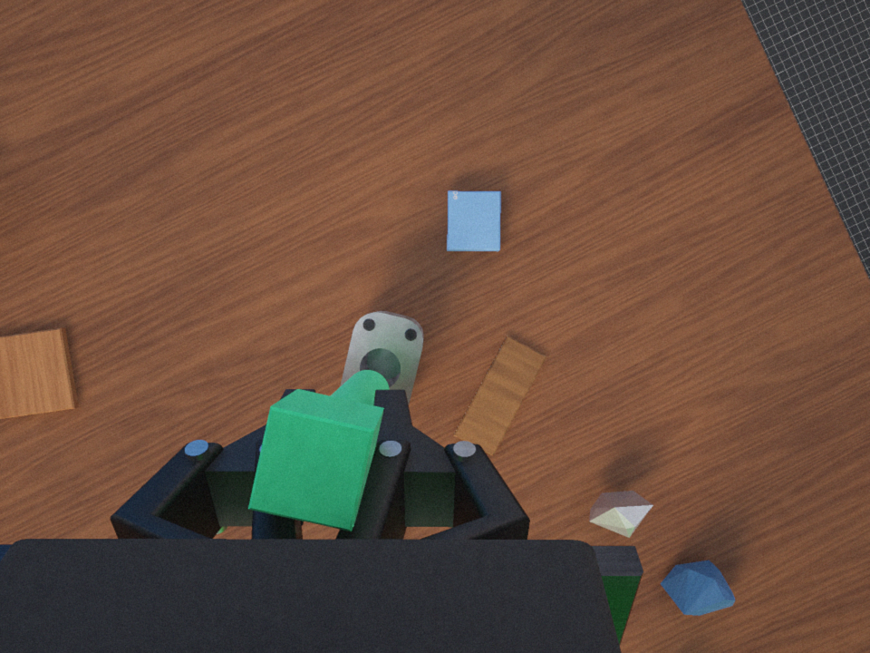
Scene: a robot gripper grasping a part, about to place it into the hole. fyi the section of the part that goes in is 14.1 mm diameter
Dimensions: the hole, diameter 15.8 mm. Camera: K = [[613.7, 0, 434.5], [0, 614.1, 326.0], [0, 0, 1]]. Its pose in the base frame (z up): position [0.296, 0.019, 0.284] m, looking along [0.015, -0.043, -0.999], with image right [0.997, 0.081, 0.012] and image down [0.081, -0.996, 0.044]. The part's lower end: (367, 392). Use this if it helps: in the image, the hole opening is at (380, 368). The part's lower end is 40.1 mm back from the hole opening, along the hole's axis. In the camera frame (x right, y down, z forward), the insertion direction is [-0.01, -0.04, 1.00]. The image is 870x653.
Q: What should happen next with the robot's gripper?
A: Shift the part 0.0010 m right and 0.0029 m toward the top of the picture. Then slide it straight in.
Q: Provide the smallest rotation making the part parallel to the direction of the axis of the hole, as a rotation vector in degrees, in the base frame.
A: [0, 0, 0]
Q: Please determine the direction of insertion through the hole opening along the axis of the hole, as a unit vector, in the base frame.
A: [0.00, 0.00, -1.00]
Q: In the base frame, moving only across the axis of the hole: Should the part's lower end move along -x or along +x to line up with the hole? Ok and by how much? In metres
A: +x, 0.0007 m
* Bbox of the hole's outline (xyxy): [359, 348, 400, 389]
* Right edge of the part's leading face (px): (389, 392)
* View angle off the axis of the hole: 8°
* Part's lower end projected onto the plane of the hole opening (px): (377, 376)
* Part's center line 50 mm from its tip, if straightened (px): (346, 423)
